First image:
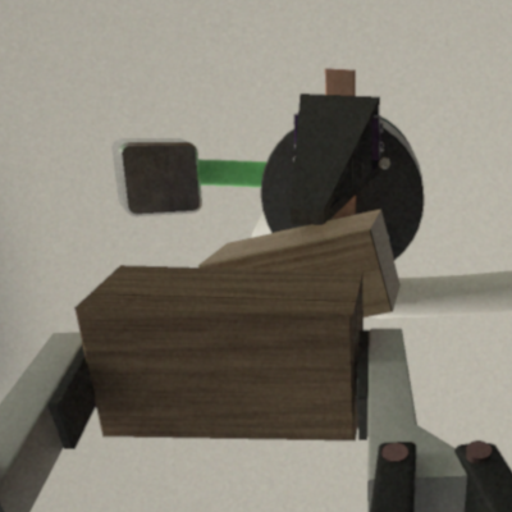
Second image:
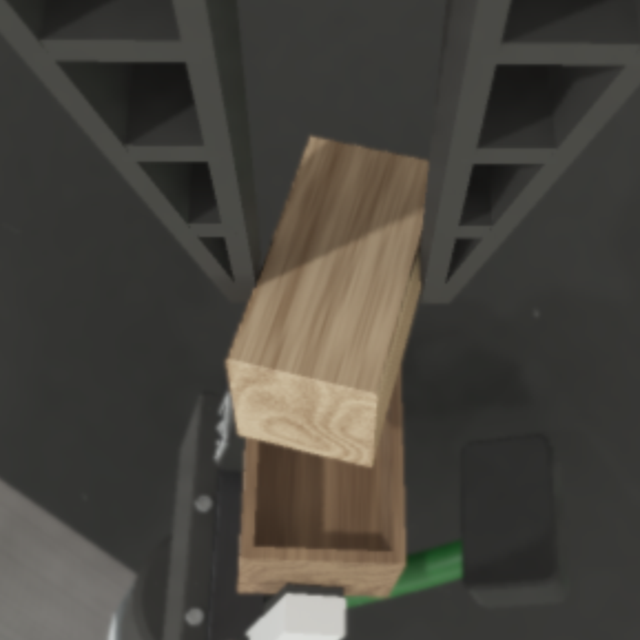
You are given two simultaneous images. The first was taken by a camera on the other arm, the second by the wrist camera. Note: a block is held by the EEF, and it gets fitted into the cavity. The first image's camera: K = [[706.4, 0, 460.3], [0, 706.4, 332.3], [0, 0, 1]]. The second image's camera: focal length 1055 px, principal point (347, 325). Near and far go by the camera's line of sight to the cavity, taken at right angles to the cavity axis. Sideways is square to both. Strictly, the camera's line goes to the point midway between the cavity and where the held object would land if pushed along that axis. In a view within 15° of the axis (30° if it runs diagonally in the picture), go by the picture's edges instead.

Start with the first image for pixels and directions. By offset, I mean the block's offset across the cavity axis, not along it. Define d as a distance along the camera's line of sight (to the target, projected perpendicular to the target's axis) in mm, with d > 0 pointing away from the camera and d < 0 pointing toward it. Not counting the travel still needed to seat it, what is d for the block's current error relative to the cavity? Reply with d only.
-3.7
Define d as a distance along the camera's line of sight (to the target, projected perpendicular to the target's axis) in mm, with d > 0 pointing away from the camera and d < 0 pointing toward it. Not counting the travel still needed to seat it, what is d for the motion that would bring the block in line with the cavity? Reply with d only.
3.7
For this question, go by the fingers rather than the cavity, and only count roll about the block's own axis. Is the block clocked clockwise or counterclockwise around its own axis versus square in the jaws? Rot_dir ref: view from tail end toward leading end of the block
Clockwise
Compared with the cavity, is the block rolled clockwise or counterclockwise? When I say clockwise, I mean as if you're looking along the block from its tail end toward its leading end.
Clockwise
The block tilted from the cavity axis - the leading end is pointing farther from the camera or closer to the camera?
Closer
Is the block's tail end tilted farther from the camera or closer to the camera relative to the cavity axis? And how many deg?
Farther, 4.0°
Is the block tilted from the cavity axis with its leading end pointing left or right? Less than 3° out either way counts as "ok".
Left
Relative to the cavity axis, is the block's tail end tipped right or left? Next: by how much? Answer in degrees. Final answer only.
Right, 4.7°
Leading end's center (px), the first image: (296, 289)
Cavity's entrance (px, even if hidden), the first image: (248, 329)
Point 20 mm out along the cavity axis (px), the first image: (265, 296)
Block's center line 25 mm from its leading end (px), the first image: (314, 265)
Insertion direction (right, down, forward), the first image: [0.04, 0.45, -0.89]
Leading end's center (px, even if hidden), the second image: (340, 338)
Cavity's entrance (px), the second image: (325, 426)
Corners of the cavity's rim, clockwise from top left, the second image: (264, 314), (388, 321), (393, 551), (253, 546)
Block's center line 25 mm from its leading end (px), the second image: (341, 260)
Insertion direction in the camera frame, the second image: [-0.11, 0.49, 0.86]
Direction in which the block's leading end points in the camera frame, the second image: [-0.01, 0.53, 0.85]
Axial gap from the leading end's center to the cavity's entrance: 24.1 mm
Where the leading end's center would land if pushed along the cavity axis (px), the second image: (328, 393)
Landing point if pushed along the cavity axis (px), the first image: (279, 328)
